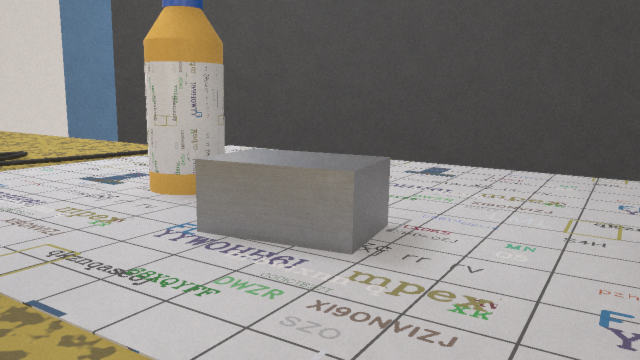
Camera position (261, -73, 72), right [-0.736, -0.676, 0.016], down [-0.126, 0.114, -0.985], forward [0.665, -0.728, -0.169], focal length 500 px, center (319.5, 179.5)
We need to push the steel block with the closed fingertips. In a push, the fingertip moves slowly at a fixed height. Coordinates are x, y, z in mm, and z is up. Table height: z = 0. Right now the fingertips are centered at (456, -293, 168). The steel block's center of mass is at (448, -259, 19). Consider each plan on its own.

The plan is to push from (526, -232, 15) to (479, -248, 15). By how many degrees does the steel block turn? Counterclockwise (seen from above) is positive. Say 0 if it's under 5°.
0

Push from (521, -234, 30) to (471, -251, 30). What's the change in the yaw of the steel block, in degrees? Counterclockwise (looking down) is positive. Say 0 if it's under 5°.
0

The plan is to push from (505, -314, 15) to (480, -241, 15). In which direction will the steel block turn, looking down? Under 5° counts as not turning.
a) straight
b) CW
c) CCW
c

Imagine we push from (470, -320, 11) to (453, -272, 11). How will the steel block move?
It slides along with almost no turn.
